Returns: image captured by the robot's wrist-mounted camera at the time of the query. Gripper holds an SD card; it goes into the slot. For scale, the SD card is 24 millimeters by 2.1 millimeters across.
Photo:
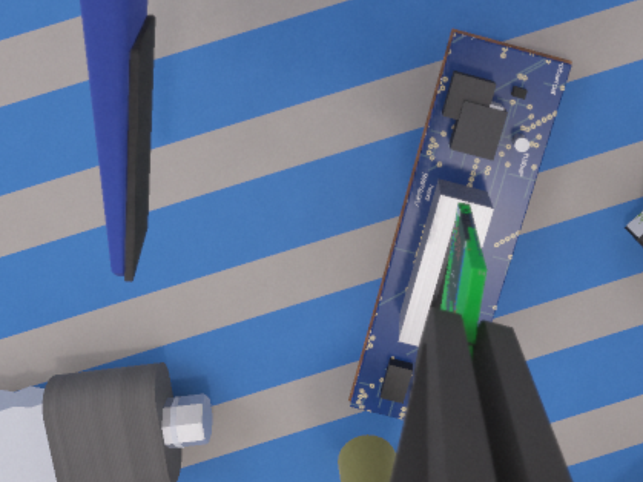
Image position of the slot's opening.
[445, 276]

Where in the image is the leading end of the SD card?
[453, 268]

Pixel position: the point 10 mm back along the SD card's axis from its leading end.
[456, 291]

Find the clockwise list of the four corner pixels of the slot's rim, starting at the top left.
[455, 219], [467, 223], [435, 331], [423, 328]

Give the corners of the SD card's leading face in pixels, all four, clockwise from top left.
[457, 201], [470, 203], [448, 333], [436, 332]

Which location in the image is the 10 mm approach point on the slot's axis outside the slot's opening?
[447, 294]

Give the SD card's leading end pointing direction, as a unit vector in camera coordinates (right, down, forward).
[0.00, -0.20, 0.98]

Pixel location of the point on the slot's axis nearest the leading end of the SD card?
[451, 330]

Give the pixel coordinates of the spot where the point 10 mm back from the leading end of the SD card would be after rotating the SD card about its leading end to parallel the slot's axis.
[456, 291]

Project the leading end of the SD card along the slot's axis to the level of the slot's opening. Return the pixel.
[446, 223]

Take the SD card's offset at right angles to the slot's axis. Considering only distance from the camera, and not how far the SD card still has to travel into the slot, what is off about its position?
It is too close to the camera

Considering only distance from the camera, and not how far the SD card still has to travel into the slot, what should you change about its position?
Move it farther from the camera

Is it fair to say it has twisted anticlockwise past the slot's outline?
Yes

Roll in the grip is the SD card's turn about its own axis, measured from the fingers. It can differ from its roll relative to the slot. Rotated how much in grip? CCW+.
+7.0°
